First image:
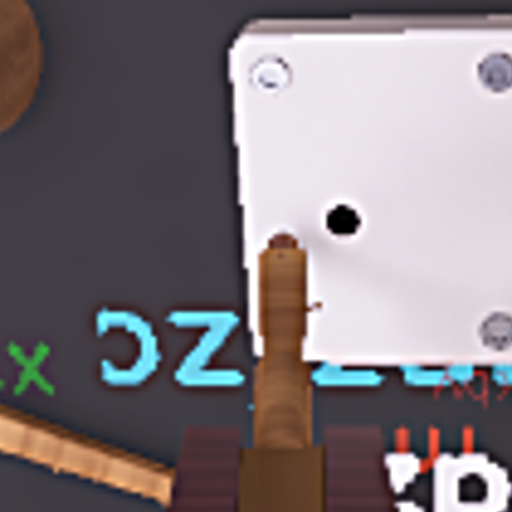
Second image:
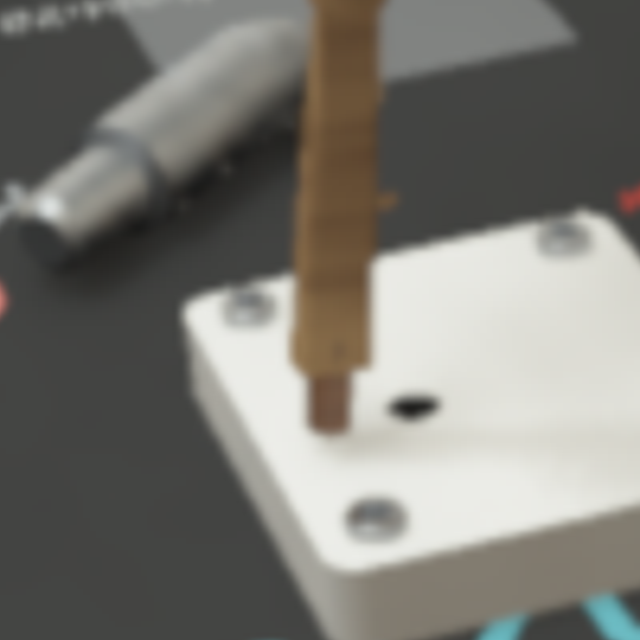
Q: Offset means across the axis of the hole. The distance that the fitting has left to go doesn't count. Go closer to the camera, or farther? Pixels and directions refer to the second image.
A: Farther.

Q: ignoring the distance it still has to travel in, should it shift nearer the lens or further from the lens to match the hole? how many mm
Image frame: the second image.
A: further from the lens, 5 mm

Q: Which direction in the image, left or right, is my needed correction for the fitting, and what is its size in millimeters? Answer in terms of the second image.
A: Right, 8 mm

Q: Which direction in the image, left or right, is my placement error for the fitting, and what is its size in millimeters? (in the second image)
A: Left, 8 mm

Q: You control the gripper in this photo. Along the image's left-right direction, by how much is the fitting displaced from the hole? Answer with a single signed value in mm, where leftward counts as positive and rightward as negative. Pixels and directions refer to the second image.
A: +8 mm

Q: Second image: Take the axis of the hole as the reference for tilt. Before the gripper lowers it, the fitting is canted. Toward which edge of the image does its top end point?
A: Right

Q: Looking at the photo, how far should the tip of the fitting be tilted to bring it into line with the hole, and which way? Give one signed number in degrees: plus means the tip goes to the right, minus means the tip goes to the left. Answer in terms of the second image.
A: 7°
